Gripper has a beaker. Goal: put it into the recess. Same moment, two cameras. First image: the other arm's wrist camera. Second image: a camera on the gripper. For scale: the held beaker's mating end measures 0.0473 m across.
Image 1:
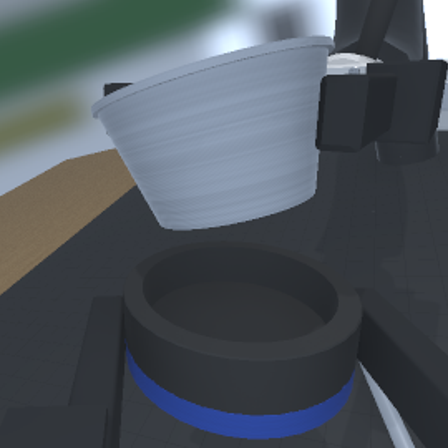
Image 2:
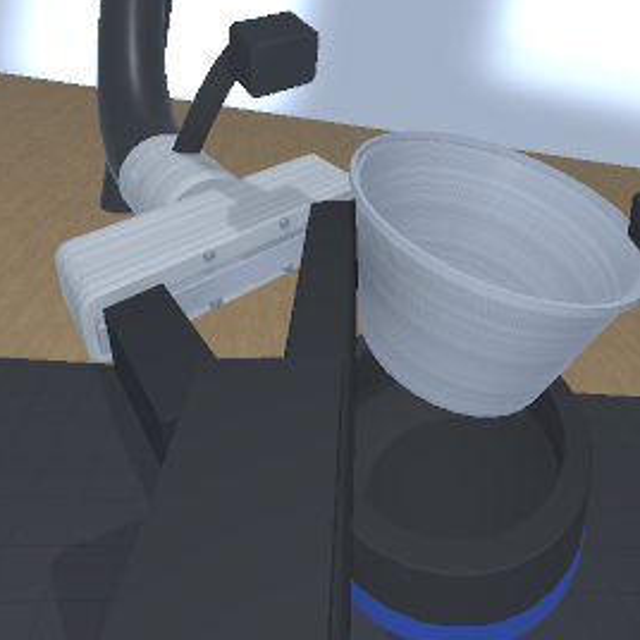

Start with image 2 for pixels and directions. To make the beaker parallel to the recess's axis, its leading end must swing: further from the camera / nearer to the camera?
further

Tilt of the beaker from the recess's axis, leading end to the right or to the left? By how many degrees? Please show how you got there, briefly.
Leading end at [450, 332]
30 mm back along its center line: [486, 230]
If it were straight, that would be at [453, 228]
The difference has a component of 33.9 px to the right
At about 4.31 px/mm, that's 33.9 / 4.31 = 7.9 mm
Its rear end leans asin(7.9 / 30) = 15° that way, so its leading end points to the left
So: left, 15°
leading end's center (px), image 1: [233, 205]
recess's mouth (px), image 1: [235, 283]
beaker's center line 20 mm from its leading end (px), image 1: [219, 142]
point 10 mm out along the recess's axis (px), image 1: [236, 255]
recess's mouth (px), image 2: [443, 413]
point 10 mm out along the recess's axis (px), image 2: [444, 383]
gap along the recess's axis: 26.5 mm
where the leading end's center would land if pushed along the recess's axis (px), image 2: [449, 413]
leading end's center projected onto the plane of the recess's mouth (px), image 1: [231, 282]
